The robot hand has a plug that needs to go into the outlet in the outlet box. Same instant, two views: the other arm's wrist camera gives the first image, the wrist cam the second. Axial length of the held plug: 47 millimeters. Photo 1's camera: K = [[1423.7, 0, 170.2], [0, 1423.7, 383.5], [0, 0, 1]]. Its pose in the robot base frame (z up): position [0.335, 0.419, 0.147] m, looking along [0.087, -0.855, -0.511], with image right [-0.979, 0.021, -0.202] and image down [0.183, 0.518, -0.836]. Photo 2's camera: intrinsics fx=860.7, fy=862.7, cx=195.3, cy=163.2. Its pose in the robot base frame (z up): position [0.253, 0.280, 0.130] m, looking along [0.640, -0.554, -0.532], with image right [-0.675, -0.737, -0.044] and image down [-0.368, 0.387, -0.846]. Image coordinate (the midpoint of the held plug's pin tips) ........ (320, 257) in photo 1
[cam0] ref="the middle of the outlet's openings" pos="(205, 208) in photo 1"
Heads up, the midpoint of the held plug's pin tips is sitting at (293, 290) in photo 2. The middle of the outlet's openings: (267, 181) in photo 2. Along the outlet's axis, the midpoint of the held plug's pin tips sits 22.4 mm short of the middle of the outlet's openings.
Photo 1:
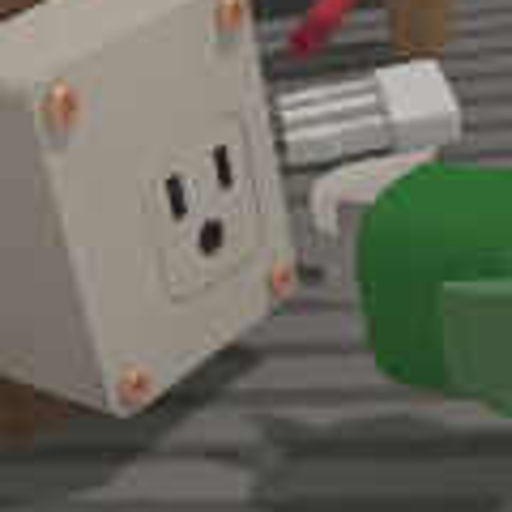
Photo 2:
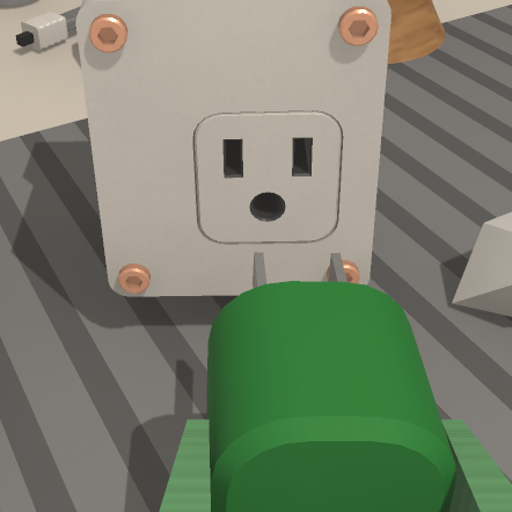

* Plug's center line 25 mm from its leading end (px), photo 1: (443, 277)
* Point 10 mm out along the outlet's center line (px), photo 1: (247, 216)
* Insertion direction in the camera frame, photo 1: [-0.72, -0.23, 0.66]
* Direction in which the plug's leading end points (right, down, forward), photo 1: [-0.73, -0.18, 0.66]
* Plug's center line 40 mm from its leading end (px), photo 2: (323, 485)
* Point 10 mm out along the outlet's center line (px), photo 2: (269, 212)
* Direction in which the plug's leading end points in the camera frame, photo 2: [0.00, -0.50, 0.86]
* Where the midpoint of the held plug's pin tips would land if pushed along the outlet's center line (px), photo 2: (285, 214)
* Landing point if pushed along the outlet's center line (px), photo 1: (225, 237)
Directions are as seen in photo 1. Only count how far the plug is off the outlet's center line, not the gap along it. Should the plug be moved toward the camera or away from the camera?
toward the camera
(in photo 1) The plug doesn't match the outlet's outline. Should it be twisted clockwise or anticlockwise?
anticlockwise
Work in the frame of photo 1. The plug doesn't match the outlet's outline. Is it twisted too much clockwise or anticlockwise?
clockwise
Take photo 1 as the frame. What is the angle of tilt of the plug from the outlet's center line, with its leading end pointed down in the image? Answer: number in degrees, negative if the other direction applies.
3
